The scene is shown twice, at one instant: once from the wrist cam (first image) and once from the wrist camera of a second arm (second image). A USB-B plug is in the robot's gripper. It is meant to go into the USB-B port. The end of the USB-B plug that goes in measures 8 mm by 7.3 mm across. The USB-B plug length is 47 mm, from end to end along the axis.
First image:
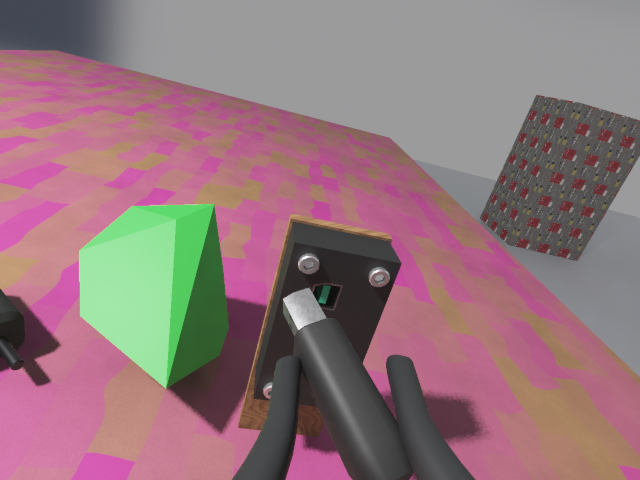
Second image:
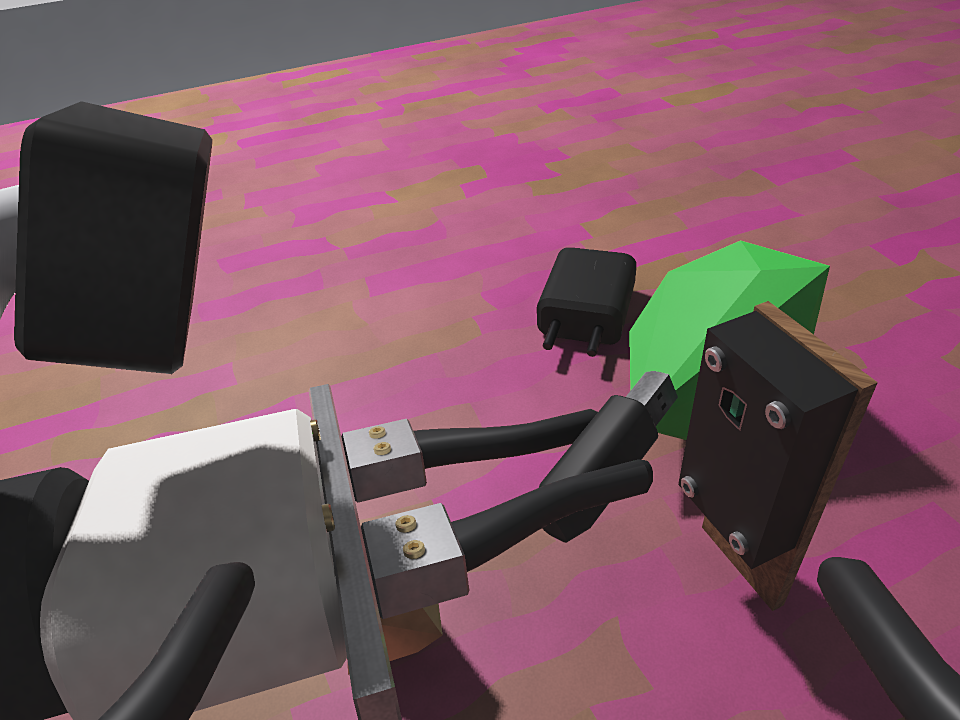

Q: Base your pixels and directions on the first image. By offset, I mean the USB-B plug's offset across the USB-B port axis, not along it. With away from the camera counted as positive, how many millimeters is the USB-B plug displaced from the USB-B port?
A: -8.9 mm
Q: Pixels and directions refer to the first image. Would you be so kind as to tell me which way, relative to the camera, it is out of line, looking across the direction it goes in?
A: Toward the camera
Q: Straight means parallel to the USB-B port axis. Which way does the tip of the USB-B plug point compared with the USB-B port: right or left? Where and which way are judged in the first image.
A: Left
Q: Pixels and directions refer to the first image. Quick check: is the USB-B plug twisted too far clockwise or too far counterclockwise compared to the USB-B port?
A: counterclockwise
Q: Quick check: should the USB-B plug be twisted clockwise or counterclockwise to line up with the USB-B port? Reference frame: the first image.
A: clockwise
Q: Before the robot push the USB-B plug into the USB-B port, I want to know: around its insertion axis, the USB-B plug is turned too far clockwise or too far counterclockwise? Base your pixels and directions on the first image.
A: Too far counterclockwise
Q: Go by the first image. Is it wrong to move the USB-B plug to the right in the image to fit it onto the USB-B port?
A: No
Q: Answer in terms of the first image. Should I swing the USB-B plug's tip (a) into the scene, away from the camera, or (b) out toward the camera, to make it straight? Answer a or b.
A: a
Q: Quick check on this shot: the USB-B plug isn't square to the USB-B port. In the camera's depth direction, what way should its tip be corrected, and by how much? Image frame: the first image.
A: Away from the camera, 20°
